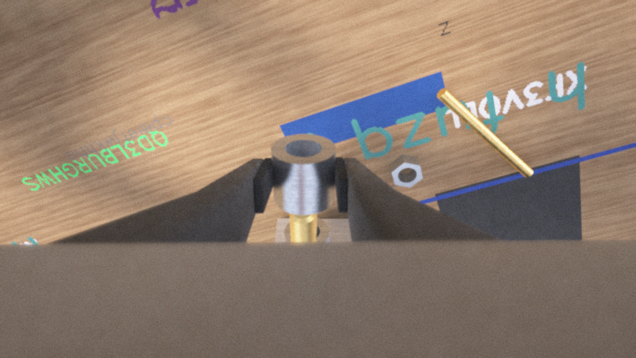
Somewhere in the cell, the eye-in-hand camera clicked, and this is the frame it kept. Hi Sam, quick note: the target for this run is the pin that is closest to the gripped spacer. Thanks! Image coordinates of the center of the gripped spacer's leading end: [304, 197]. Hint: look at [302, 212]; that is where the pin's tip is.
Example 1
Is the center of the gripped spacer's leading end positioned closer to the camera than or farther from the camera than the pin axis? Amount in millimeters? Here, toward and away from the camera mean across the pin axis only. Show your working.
Leading end at [304, 197], pin at [302, 212]
Gap along the axis ≈ 6.8 mm
Pushed straight on, it lands at [304, 213]
Its miss has a component of 1.5 px closer to the camera
Scale that way ≈ 2.08 px/mm
Offset = 1.5 / 2.08 = 0.7 mm
=> Closer, 0.7 mm

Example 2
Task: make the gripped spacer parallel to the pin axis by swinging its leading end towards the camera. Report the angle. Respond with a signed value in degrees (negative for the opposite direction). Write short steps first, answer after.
If it were straight, the gripped spacer would be seen about 50° from end-on
It's seen about 56° from end-on
Its tail end leans 56 - 50 = 6° farther from the camera, so its leading end points closer to the camera
=> -6

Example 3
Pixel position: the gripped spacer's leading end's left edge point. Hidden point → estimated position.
[273, 198]

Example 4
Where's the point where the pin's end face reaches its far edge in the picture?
[302, 205]

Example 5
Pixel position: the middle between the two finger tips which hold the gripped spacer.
[304, 171]

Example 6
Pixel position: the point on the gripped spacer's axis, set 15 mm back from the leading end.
[303, 155]

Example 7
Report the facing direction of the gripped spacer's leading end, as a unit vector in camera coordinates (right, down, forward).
[0.00, 0.85, 0.53]

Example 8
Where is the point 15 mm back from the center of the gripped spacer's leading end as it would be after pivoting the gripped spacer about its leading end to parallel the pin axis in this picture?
[303, 158]
